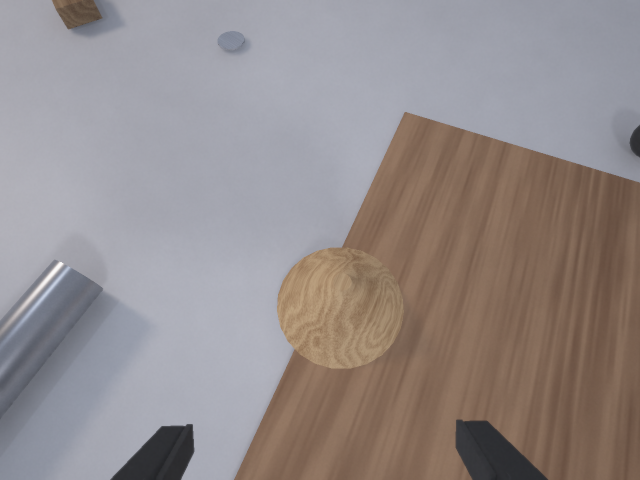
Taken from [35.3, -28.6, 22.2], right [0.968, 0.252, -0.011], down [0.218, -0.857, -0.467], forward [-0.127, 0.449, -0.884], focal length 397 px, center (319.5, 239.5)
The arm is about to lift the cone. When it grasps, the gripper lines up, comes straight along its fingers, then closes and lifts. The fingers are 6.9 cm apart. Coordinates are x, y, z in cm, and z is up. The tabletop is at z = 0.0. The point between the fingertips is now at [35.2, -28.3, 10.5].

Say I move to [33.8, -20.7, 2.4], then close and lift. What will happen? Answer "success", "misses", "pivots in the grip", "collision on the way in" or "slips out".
slips out
